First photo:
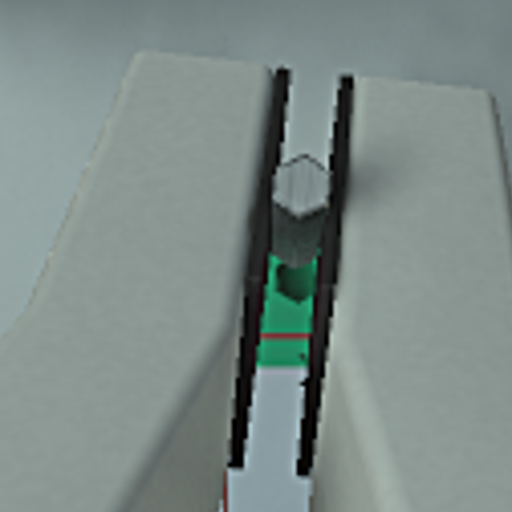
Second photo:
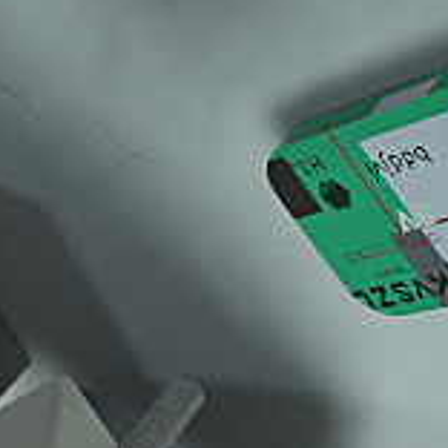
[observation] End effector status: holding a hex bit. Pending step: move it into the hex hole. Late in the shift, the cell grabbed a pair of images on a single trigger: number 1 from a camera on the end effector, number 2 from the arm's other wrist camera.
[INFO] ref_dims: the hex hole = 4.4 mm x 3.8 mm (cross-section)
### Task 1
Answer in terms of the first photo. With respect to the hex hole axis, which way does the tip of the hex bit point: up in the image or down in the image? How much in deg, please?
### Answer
0°

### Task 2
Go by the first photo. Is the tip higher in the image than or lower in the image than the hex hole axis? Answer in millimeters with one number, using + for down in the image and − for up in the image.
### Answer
-0.1

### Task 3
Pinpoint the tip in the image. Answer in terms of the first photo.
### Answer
[295, 245]

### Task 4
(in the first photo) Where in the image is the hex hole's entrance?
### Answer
[298, 278]

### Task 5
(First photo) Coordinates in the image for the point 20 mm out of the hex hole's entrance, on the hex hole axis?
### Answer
[301, 259]

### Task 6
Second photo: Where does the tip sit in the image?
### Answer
[190, 387]

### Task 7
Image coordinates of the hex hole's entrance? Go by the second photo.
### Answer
[334, 195]

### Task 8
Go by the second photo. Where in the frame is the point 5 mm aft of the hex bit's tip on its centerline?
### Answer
[162, 424]

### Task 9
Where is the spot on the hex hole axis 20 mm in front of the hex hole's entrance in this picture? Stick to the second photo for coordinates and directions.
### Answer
[241, 314]

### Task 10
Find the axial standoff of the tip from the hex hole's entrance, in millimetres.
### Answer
30.1

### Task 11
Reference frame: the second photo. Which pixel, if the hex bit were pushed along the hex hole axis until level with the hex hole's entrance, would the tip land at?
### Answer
[336, 199]

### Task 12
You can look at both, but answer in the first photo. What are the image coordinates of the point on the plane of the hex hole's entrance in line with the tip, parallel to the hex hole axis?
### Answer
[291, 277]
